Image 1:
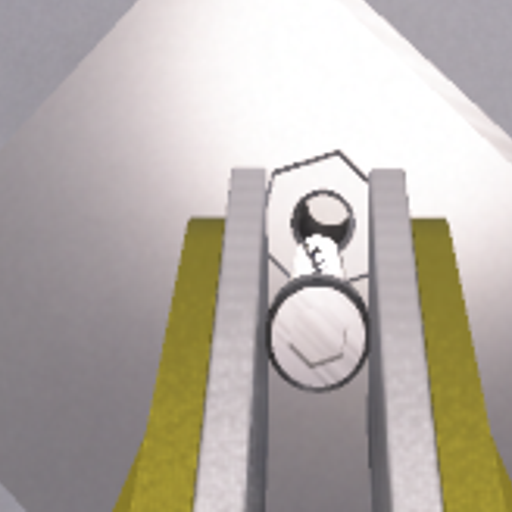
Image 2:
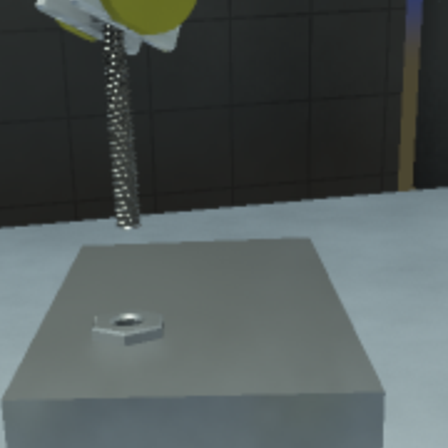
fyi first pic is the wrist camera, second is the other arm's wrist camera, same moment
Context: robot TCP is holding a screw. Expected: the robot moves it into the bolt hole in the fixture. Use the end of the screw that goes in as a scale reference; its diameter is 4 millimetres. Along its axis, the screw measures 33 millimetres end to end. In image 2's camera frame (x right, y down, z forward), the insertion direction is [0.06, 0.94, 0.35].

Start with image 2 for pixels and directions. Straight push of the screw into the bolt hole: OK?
No. Move the screw 0.1 cm left and 0.1 cm to the near side. Then push it straight in.

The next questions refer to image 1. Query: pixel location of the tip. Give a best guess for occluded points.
[318, 261]

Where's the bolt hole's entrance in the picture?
[323, 223]

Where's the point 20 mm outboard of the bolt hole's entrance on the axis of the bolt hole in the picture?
[313, 251]

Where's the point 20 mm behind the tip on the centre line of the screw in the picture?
[318, 301]

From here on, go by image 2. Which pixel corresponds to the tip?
[128, 227]

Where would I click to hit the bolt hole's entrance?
[127, 320]

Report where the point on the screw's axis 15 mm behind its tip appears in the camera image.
[120, 126]

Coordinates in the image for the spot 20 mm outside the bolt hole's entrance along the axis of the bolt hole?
[119, 193]

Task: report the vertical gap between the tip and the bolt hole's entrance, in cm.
1.5

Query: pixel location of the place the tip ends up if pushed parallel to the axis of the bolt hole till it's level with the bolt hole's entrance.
[134, 317]

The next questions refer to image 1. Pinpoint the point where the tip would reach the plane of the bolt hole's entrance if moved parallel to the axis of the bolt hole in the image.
[324, 240]
